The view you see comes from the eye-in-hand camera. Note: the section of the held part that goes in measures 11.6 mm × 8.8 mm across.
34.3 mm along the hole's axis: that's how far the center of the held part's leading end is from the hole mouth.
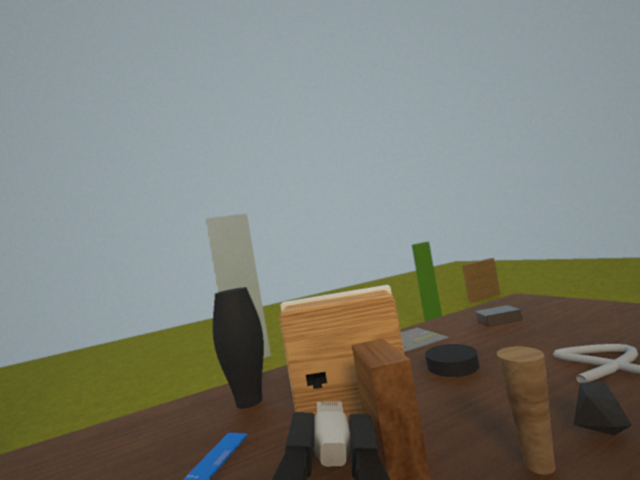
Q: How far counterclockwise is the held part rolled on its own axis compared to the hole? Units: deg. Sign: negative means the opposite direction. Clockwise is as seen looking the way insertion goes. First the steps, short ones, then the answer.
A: Across its tip, its midline runs from (316, 408) to (341, 408)
Matched to the hole, that would run from (317, 410) to (341, 406)
So it's rolled about 10° clockwise
=> -10
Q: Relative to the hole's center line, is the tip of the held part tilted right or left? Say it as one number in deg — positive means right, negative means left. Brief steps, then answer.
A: Tip at (329, 408)
30 mm back along its center line: (332, 447)
If it were straight, that would be at (328, 448)
The difference has a component of 4.4 px right
At about 2.62 px/mm, that's 4.4 / 2.62 = 1.7 mm
Its back end leans asin(1.7 / 30) = 3° that way, so its tip points left
=> -3
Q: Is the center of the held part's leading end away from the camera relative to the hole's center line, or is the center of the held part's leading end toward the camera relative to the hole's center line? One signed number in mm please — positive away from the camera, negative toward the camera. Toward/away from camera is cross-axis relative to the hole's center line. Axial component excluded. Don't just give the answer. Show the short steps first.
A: Tip at (329, 408), hole at (316, 378)
Gap along the axis ≈ 34.3 mm
Pushed straight in, it lands at (329, 378)
Its miss has a component of 1.7 px toward the camera
Scale that way ≈ 1.73 px/mm
Offset = 1.7 / 1.73 = 1.0 mm
=> -1.0
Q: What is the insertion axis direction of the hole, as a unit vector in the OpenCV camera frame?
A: [0.04, 0.00, 1.00]
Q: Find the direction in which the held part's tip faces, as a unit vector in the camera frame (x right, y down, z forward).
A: [-0.02, 0.02, 1.00]
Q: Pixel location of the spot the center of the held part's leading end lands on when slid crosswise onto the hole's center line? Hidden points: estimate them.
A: (312, 409)
